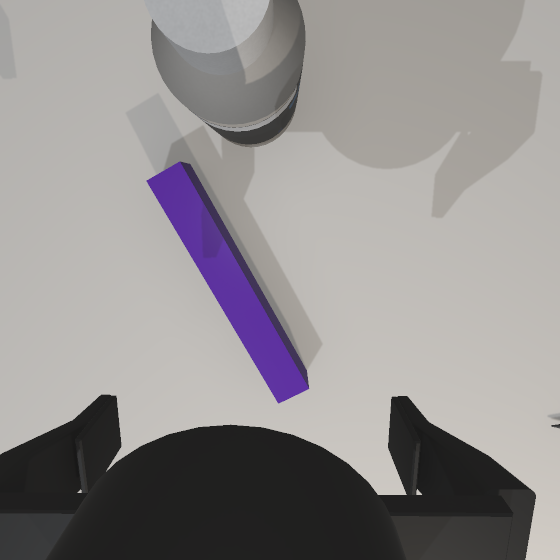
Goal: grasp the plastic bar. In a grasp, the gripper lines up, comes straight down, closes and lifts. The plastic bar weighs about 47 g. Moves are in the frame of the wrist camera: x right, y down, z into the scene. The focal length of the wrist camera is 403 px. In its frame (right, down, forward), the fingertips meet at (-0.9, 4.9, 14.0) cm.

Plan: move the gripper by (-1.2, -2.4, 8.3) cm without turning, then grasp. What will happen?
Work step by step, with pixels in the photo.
Open fingertips: (157, 325) and (327, 326)
Their height above the table: 0.4 cm
Way in: clear.
The fingers overlap it by 1.8 cm from their tips.
Width at the pads: 2.8 cm
Once gripped, the pads press on it head-on.
Weight: about 47 g
Center of mass: (235, 285), 2.8 cm horizontally from the middle of where it's gripped
The pads can hold that.
Answer: It's held firmly, and lifts cleanly.
